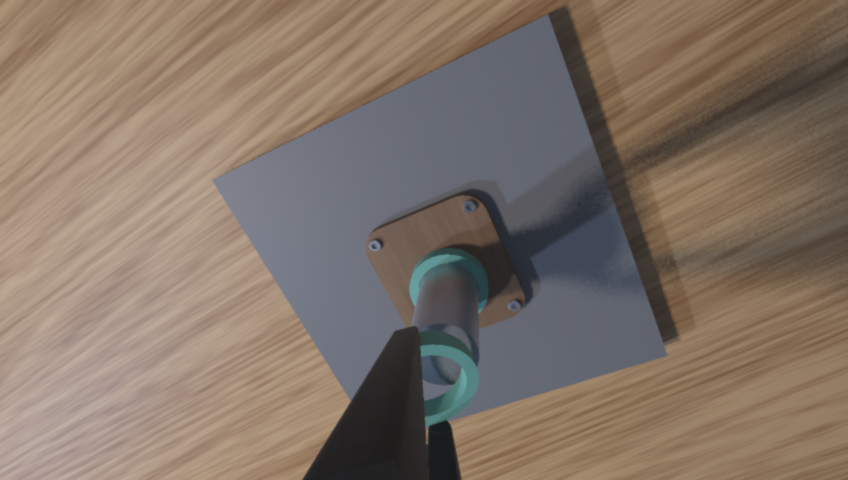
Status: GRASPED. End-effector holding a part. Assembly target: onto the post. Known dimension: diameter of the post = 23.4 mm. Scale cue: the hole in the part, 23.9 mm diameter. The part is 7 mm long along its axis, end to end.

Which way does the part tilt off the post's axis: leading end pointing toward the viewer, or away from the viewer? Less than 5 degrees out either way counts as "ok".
ok
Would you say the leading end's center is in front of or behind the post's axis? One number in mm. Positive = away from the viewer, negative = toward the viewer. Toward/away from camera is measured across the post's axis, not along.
2.3
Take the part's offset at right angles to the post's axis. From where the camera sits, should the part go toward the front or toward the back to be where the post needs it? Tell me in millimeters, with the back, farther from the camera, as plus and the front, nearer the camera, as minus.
-2.3 mm
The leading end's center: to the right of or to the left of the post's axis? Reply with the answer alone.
Left
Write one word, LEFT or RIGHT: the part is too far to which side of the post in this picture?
LEFT
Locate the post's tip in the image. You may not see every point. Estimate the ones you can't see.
(442, 355)
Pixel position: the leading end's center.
(423, 371)
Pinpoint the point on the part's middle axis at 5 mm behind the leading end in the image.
(426, 383)
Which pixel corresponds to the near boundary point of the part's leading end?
(429, 330)
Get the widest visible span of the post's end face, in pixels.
74 px
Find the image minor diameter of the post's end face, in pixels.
61 px
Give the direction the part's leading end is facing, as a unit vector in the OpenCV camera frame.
[-0.16, -0.45, 0.88]
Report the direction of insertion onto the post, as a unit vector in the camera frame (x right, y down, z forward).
[0.09, -0.38, 0.92]
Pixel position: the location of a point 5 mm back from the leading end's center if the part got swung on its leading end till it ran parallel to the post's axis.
(421, 382)
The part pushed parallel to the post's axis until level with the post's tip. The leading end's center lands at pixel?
(425, 359)
